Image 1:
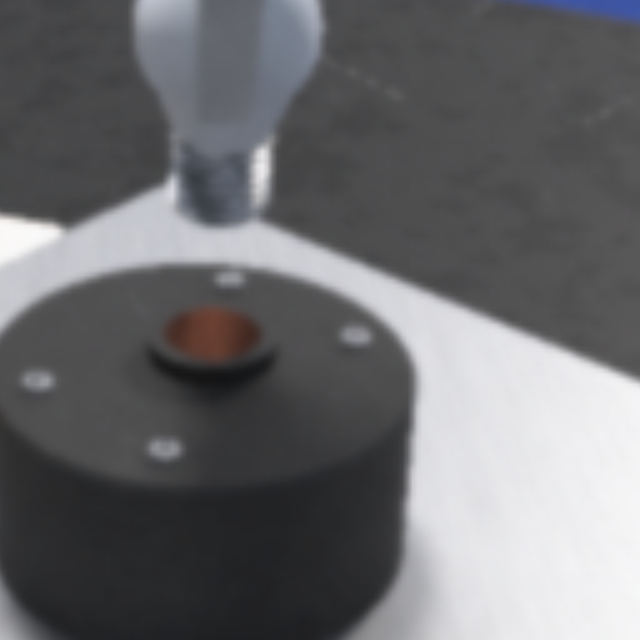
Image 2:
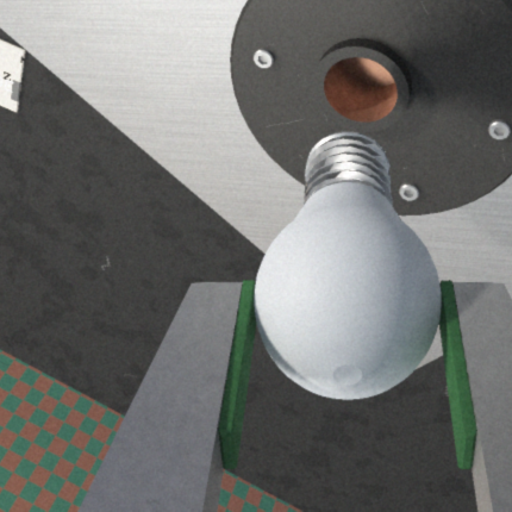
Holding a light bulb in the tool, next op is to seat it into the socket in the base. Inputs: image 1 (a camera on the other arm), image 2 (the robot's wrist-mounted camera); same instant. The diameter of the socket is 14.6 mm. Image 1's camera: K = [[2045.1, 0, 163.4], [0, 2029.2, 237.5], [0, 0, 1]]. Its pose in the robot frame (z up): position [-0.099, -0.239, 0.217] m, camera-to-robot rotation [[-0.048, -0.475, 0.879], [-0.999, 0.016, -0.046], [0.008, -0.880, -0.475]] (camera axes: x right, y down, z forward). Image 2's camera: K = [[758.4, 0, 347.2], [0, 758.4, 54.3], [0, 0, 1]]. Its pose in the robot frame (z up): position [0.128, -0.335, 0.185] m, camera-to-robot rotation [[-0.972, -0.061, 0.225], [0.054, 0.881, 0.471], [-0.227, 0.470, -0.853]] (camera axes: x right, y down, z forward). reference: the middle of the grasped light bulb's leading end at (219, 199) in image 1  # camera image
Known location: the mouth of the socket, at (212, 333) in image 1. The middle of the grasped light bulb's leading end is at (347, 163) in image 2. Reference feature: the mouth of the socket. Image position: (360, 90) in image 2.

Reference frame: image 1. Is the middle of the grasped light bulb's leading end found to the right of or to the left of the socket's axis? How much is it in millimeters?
0.5 mm right

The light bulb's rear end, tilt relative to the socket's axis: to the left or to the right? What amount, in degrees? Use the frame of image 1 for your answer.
1° right

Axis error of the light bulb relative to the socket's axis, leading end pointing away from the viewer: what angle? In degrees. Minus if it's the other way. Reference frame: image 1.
13

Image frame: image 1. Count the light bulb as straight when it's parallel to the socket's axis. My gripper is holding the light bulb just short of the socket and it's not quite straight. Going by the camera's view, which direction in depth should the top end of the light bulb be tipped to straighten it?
Away from the camera

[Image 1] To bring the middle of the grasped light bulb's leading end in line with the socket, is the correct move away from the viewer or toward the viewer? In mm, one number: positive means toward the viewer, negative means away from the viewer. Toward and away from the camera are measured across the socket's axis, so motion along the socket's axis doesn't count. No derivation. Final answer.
-3.1

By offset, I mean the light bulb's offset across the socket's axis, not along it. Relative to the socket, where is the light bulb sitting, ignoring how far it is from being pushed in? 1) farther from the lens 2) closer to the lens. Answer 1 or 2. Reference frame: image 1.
2
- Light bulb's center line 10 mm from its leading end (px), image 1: (221, 144)
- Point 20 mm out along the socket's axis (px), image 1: (215, 213)
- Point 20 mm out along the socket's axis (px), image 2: (335, 149)
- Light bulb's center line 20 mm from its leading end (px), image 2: (347, 247)
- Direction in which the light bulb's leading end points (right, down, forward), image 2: [0.00, -0.47, 0.88]
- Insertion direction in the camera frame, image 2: [0.23, -0.47, 0.85]
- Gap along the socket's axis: 23.9 mm
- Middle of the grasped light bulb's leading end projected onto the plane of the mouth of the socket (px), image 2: (375, 90)
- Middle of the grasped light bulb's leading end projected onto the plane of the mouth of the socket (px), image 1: (215, 344)

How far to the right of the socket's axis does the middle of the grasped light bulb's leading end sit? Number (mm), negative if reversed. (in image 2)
2.8

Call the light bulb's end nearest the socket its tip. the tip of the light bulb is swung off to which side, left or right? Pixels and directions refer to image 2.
left

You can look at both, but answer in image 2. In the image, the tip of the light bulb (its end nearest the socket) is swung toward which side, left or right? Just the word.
left
